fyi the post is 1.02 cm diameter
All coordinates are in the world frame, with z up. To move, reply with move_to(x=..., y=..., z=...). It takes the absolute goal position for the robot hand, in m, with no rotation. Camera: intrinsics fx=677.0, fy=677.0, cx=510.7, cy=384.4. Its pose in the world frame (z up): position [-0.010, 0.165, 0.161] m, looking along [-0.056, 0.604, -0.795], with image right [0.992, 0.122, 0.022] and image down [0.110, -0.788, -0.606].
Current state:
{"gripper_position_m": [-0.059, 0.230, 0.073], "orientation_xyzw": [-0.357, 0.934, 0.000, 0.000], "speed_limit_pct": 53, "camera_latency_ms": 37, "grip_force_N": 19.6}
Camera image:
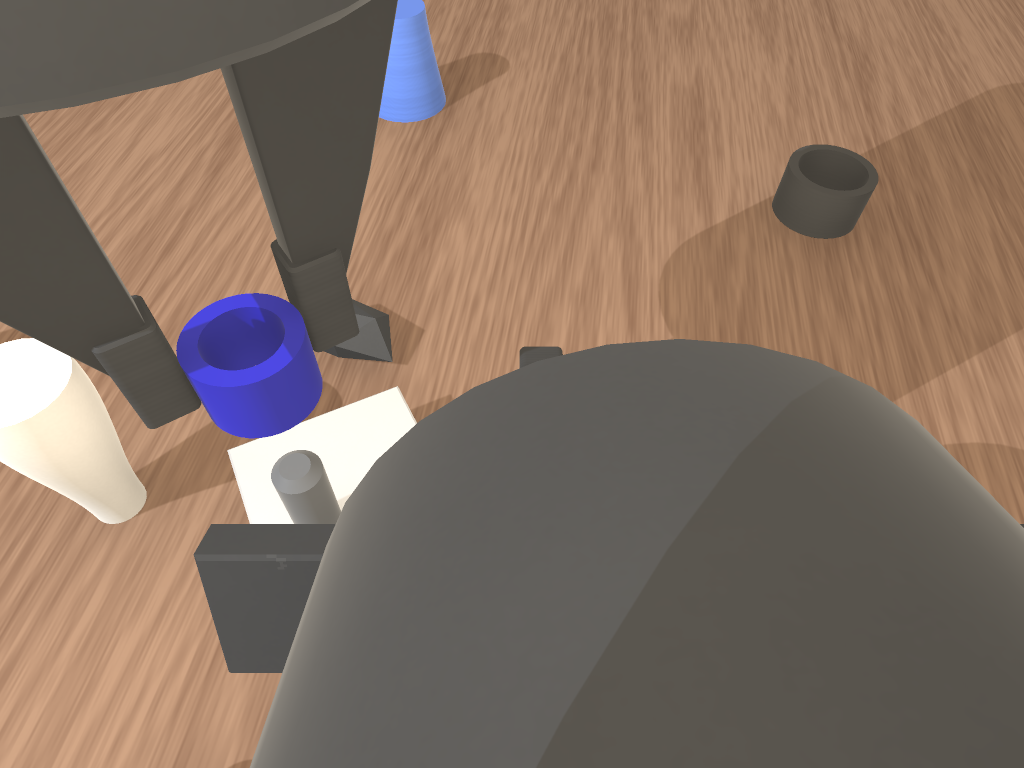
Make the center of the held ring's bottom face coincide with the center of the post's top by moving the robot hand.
move_to(x=-0.060, y=0.230, z=0.049)
